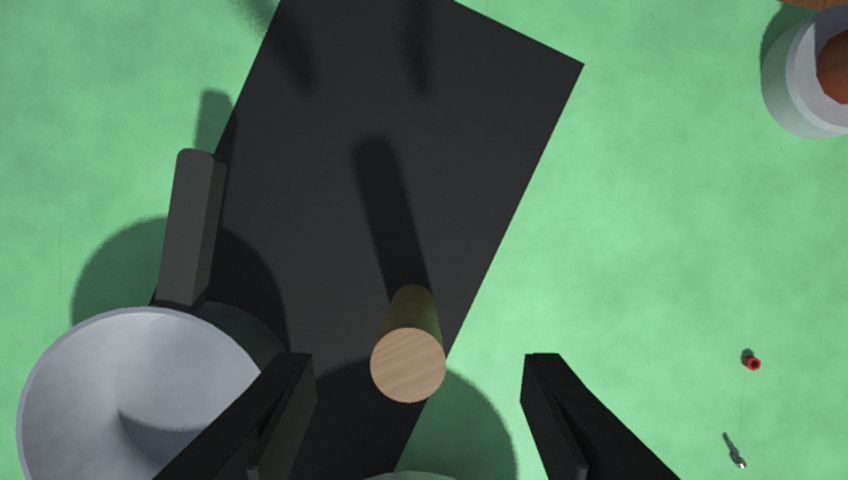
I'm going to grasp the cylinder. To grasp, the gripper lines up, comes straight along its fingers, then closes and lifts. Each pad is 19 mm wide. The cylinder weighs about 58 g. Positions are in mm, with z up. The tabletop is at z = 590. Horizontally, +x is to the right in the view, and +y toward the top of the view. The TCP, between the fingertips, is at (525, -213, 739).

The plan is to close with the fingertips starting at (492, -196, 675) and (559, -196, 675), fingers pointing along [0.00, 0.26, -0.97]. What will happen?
A finger catches its edge, and pushes it aside.
